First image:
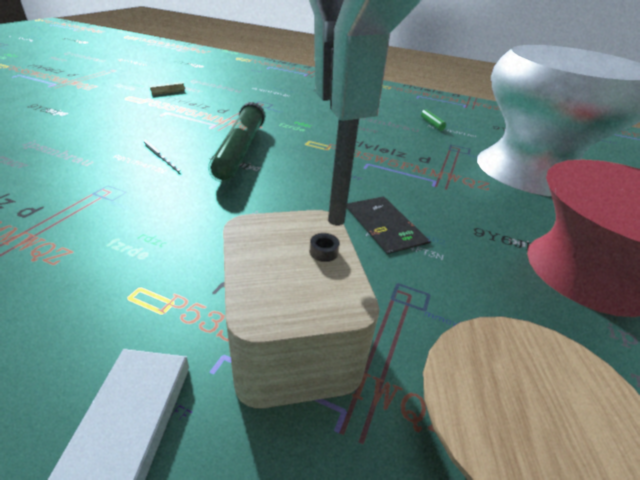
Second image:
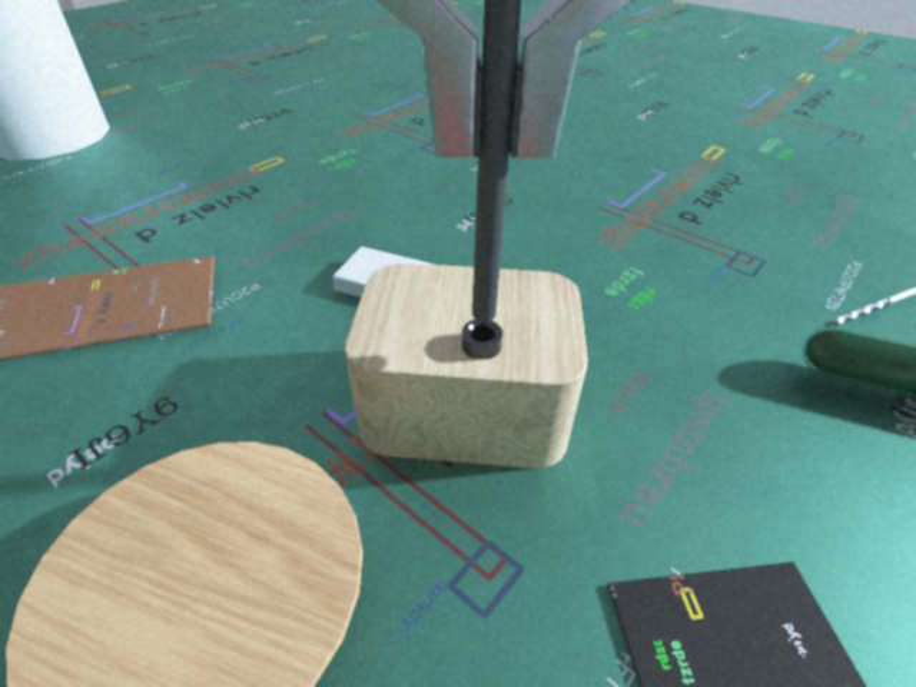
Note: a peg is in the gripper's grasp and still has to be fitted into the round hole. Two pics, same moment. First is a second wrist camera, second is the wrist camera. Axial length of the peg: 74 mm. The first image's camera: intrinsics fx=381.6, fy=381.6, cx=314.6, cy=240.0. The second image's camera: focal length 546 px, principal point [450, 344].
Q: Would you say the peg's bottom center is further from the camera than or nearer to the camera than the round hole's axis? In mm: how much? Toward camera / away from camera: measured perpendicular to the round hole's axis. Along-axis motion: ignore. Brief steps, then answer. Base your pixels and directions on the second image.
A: The second image: bottom at [483, 313], round hole at [482, 331]
The first image: bottom at [336, 220], round hole at [324, 241]
Let g be the gap along the axis, d the offset away from the second image's camera, and s the offset to the right in the second image
s ≈ 0.1 mm
In the second image it looks 4.5 mm out along the axis: 0.75 g + 0.67 d = 4.5
In the first image it looks 3.3 mm across the axis (right is positive): -0.95 d - 0.3 s = 3.3
Solving: g = 9.1 mm, d = -3.5 mm
Answer: nearer, 3.5 mm
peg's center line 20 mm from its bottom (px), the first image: [342, 170]
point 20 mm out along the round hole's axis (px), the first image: [329, 195]
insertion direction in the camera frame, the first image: [-0.07, 0.78, 0.62]
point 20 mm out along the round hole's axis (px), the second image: [485, 270]
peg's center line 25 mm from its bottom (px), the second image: [489, 226]
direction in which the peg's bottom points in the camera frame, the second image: [-0.01, 0.73, 0.68]
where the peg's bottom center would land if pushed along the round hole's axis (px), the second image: [482, 340]
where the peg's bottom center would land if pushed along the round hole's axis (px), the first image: [333, 240]
